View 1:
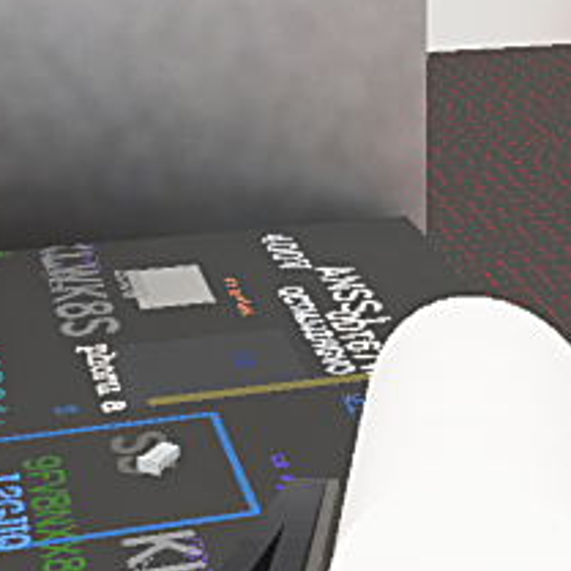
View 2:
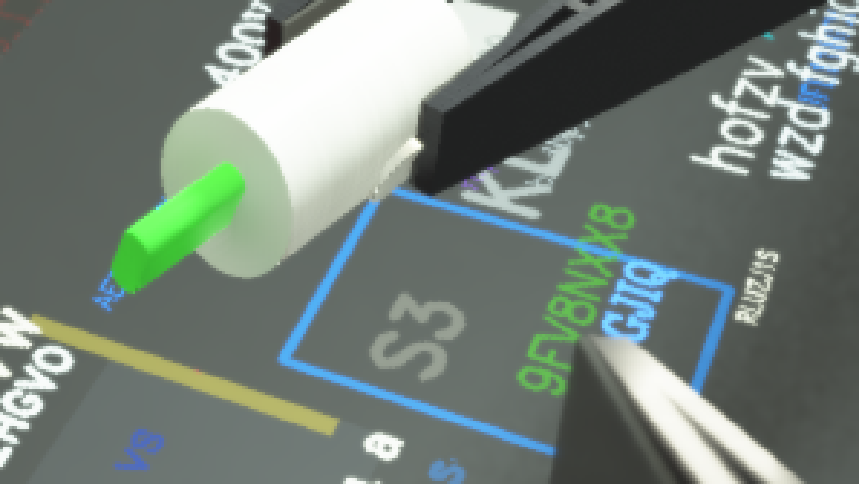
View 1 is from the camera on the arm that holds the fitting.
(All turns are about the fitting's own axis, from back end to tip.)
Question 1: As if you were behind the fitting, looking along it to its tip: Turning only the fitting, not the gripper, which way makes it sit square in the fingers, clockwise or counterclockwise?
Clockwise
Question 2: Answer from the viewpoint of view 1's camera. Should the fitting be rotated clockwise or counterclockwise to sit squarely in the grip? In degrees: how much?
Clockwise, 19.0°
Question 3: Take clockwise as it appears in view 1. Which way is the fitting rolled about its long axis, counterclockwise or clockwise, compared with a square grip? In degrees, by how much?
Counterclockwise, 19.0°
